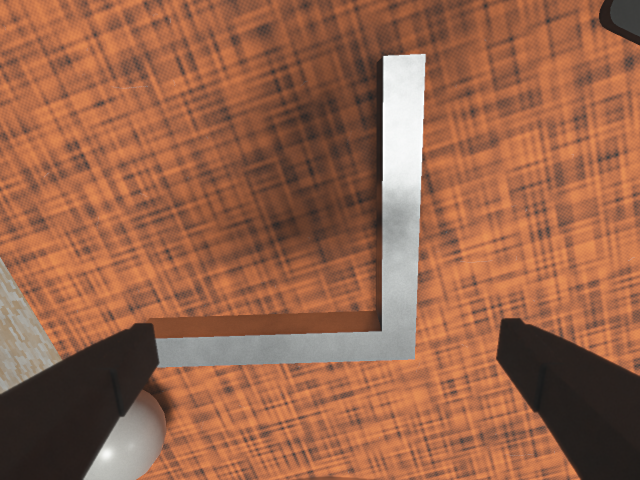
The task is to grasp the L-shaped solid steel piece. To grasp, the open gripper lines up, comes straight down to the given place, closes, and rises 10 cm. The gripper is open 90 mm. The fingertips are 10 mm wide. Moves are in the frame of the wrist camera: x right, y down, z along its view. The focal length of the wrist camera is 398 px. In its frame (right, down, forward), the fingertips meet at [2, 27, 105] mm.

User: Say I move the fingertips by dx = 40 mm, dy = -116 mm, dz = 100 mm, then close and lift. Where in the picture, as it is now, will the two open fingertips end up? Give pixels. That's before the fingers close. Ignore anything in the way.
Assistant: [313, 68] and [488, 65]

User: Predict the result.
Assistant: It swings in the fingers, since they grip too far from its center of mass.

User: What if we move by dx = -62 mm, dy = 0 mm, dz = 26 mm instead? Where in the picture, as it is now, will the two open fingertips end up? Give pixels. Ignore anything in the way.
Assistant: [1, 323] and [274, 319]

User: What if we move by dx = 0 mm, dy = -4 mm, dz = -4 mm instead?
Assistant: [151, 330] and [504, 325]
